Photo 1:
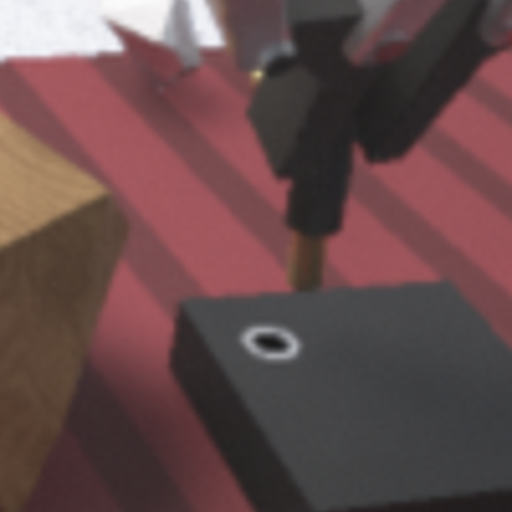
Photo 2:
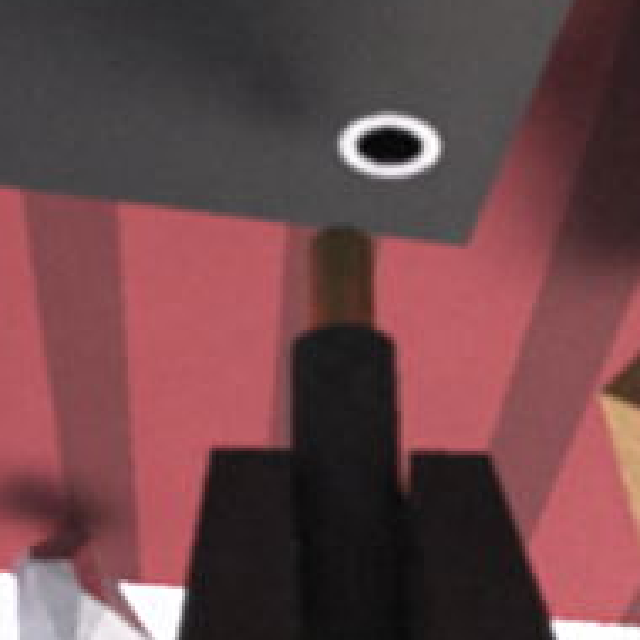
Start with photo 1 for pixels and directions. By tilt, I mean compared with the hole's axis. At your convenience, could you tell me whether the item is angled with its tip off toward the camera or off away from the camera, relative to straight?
Away
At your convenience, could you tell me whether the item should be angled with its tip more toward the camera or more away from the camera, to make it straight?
Toward
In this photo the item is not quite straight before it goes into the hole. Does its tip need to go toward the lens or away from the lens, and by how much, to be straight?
Toward the lens, 3°
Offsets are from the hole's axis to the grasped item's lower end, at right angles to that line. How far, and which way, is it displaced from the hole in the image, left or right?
2.9 mm right
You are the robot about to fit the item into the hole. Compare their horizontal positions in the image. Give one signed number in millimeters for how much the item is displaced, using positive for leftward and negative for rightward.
-2.9 mm
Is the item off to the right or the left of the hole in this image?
The right
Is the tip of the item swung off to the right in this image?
Yes.
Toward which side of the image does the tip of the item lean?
Right
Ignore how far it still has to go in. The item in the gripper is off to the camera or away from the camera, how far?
Away from the camera, 2.5 mm.
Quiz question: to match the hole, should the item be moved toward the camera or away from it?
Toward it
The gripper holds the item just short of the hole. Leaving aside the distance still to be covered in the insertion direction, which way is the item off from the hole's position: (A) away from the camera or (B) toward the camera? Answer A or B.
A
